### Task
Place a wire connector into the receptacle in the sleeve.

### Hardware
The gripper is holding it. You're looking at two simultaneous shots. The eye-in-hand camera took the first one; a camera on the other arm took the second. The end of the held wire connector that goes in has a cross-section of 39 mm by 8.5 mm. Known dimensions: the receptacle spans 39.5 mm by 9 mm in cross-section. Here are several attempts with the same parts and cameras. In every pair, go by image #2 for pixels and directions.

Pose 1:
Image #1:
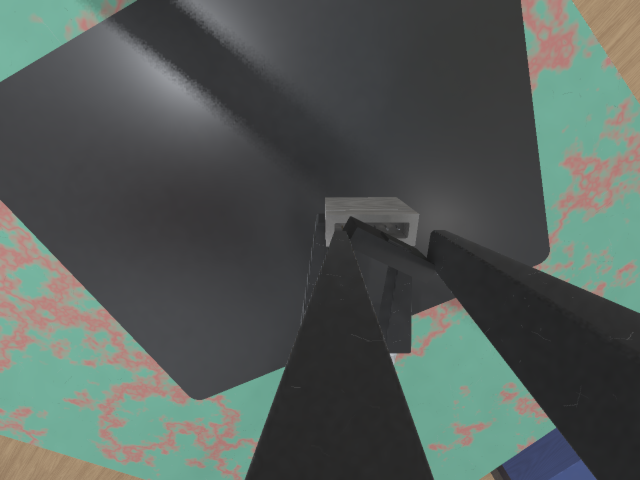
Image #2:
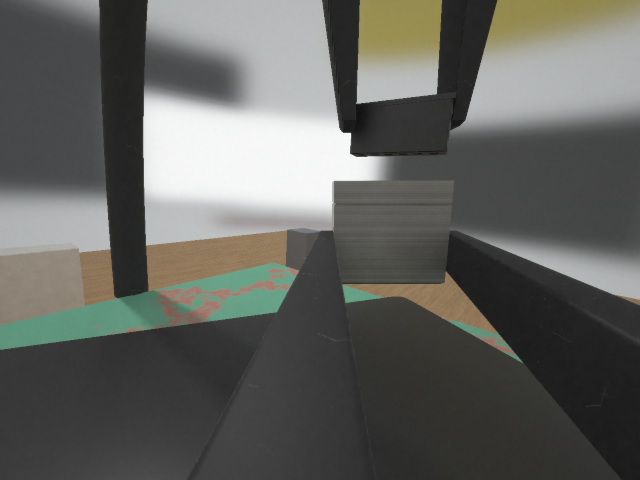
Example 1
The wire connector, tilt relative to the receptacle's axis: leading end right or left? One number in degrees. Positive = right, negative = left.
-3

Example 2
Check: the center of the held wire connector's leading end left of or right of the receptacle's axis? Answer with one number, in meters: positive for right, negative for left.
0.002

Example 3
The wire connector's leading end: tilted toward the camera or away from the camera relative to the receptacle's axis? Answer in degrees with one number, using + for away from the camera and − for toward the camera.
-2
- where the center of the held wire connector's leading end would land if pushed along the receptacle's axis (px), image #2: (394, 181)
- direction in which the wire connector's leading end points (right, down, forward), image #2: [-0.06, 0.99, 0.16]

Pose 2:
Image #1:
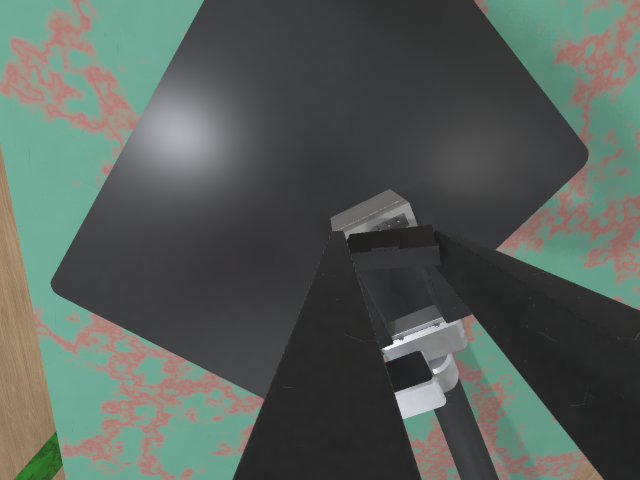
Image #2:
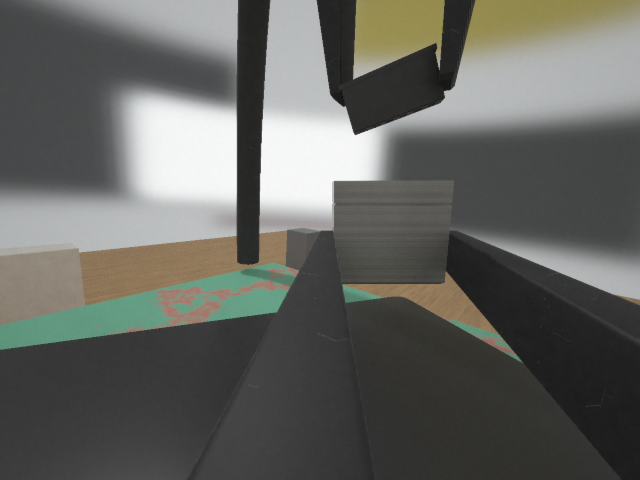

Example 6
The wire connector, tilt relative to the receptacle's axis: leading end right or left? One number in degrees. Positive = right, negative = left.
17

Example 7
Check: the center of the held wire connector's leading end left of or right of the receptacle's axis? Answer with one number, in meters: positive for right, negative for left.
0.002
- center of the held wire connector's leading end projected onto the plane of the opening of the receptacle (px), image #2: (393, 181)
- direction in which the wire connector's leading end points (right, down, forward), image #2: [0.31, 0.94, 0.17]

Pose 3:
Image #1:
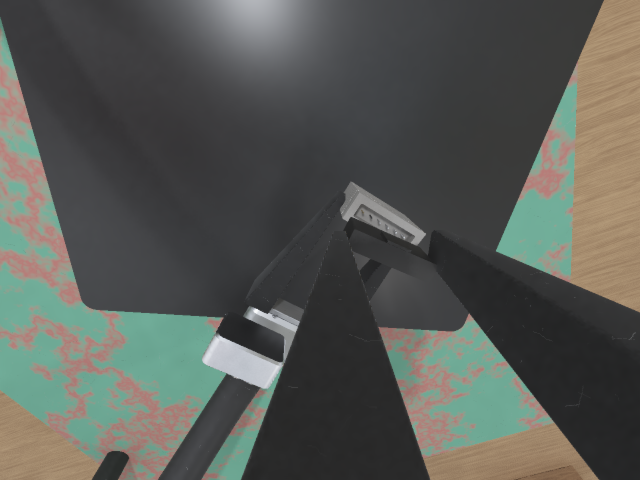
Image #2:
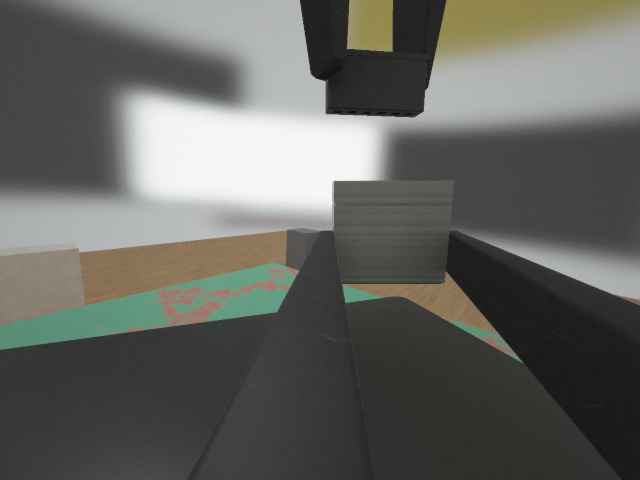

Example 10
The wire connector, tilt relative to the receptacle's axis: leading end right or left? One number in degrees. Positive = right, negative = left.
0

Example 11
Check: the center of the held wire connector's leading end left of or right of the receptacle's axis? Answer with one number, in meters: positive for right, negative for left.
-0.007

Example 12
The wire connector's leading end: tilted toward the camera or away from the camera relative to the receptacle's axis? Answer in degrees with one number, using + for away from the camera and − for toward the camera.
0
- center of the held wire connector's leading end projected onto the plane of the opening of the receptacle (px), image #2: (371, 180)
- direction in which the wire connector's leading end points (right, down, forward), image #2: [0.00, 0.98, 0.18]

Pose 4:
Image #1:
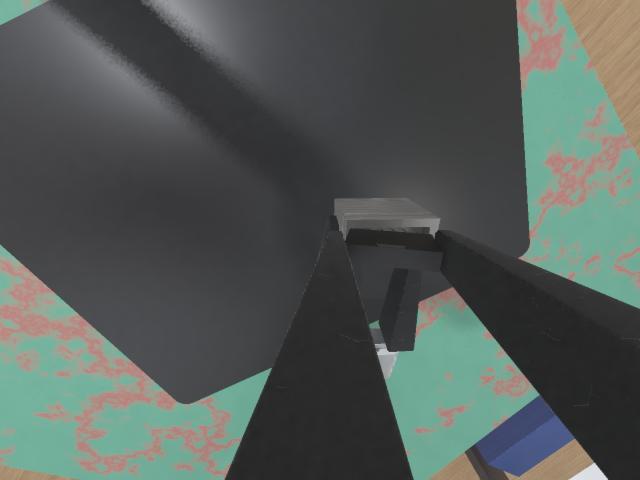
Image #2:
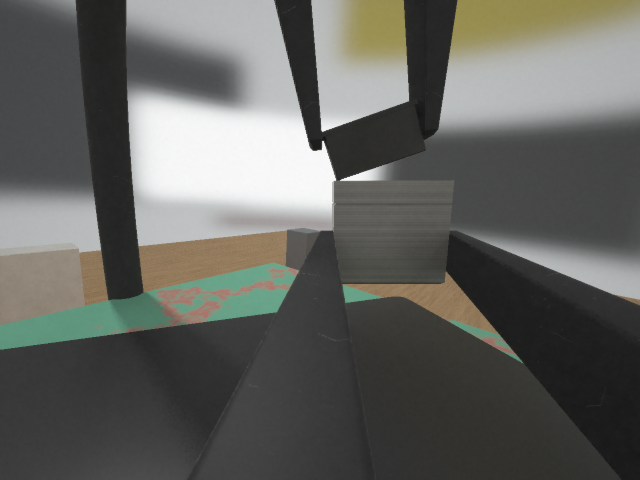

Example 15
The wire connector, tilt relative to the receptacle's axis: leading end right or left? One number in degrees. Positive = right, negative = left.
18

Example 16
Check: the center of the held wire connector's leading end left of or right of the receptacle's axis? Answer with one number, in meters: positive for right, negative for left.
-0.004

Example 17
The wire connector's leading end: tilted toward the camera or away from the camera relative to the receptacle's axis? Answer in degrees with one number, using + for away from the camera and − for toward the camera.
5
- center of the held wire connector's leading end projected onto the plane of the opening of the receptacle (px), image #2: (379, 181)
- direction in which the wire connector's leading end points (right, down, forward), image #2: [0.32, 0.93, 0.18]
